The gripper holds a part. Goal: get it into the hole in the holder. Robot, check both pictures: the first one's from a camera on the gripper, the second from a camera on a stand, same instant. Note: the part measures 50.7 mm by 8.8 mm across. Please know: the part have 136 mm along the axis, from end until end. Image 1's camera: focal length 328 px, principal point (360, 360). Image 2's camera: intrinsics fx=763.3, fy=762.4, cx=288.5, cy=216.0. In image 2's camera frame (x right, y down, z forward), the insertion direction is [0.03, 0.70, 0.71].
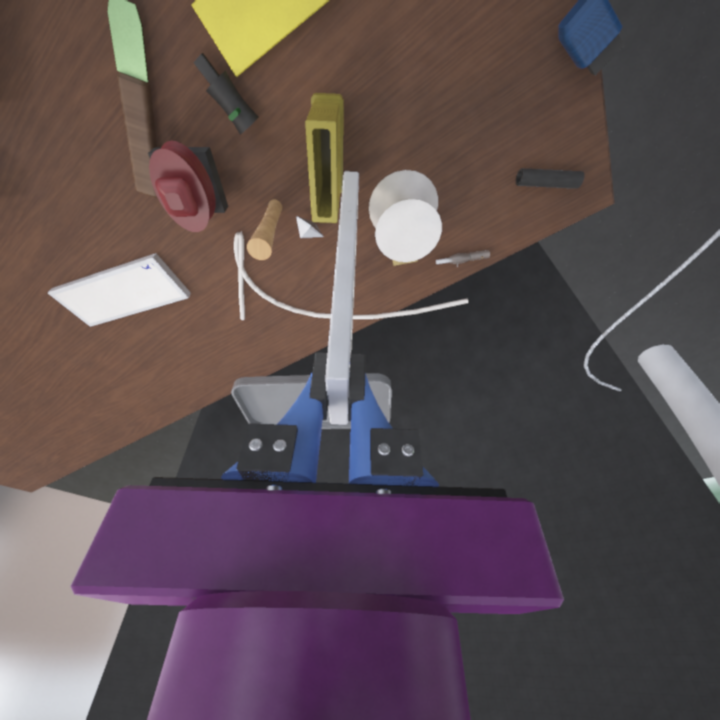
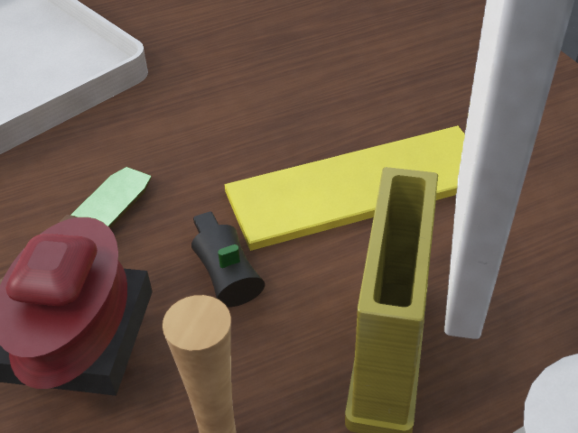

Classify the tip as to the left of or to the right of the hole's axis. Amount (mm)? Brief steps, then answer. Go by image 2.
Tip at (468, 251), hole at (401, 235)
Gap along the axis ≈ 12.6 mm
Pushed straight in, it lands at (462, 282)
Its miss has a component of 67.3 px to the right
Scale that way ≈ 3.57 px/mm
Offset = 67.3 / 3.57 = 18.9 mm
Final answer: 18.9 mm right
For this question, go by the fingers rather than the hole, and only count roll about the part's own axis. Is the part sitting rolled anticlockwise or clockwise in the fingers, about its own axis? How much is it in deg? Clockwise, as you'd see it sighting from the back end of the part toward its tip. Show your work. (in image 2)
Across its tip, its midline runs from (453, 249) to (483, 253)
Square in the fingers, that would run from (453, 249) to (483, 253)
So it's rolled about 0°
Final answer: 0°
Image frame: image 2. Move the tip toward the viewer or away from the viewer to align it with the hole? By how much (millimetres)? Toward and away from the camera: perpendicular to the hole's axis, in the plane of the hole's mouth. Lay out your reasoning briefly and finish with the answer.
Image 2: tip at (468, 251), hole at (401, 235)
Image 1: tip at (350, 210), hole at (323, 177)
Let g be the gap along the axis, d the offset away from image 2's camera, and s the offset to the right in image 2
s ≈ 18.9 mm
In image 2 it looks -2.2 mm out along the axis: 0.69 g + 0.72 d - 0.04 s = -2.2
In image 1 it looks 13.7 mm out along the axis: 0.35 g - 0.92 d - 0.18 s = 13.7
Solving: g = 12.4 mm, d = -13.9 mm
Final answer: 13.9 mm away
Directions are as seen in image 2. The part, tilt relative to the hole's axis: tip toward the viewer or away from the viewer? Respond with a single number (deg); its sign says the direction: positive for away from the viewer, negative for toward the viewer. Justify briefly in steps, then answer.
If it were straight, the part would be seen about 43° from end-on
It's seen about 32° from end-on
Its back end leans 43 - 32 = 11° toward the viewer, so its tip points away from the viewer
Final answer: 11
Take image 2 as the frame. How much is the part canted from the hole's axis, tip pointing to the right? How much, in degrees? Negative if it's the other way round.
1
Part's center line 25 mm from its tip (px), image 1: (349, 236)
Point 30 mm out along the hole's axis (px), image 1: (319, 197)
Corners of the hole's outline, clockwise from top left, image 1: (311, 128), (330, 129), (332, 218), (316, 217)
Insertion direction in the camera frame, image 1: [0.00, -0.75, 0.66]
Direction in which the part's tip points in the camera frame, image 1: [0.03, -0.86, 0.51]
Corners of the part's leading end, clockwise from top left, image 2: (460, 176), (488, 178), (478, 338), (446, 334)
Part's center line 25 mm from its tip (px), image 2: (479, 196)
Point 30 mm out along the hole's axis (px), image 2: (409, 158)
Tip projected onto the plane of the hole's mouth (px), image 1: (351, 201)
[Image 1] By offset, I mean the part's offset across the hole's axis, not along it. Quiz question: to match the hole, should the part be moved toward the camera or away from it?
Toward it
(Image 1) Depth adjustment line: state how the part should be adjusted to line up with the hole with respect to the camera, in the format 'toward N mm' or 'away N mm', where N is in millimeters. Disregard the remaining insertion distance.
toward 12.3 mm
